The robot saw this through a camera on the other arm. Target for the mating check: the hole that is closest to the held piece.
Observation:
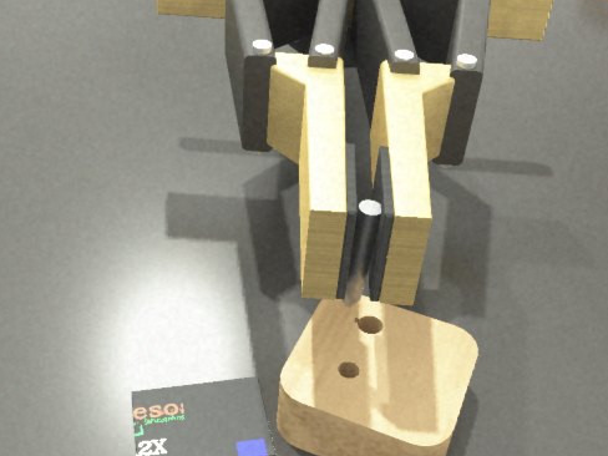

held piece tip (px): (348,304)
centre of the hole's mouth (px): (348,369)
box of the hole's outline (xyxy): [338, 361, 359, 377]
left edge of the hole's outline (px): (338,367)
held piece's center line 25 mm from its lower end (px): (368,215)
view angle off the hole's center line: 41 degrees
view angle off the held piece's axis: 46 degrees
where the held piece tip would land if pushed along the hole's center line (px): (338,370)

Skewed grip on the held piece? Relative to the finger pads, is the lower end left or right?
left

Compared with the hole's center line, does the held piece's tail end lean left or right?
right

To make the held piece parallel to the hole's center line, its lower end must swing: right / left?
right

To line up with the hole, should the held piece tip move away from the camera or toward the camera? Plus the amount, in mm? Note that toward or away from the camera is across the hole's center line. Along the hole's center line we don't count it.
away, 0.9 mm

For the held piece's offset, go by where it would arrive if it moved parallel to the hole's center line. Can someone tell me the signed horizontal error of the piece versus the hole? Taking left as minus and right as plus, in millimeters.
-2.4 mm
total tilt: 3 degrees
